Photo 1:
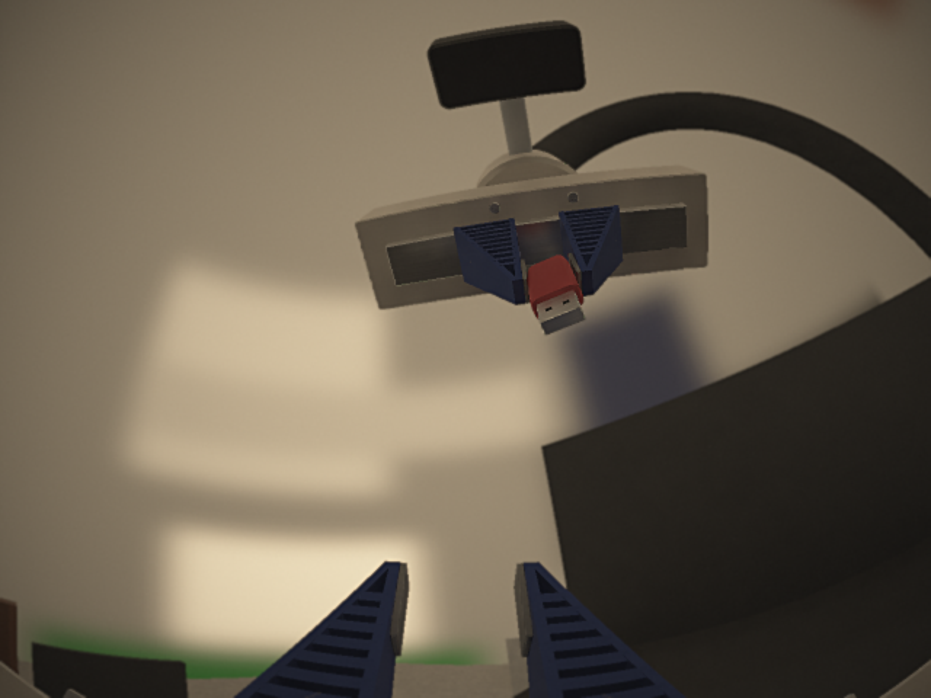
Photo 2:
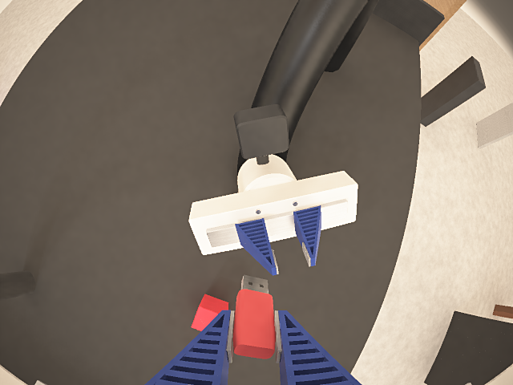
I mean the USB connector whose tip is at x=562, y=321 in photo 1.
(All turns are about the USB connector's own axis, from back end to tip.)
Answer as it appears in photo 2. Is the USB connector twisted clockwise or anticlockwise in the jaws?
Clockwise
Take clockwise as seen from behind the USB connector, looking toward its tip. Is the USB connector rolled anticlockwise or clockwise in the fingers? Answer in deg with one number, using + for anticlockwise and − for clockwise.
-16.2
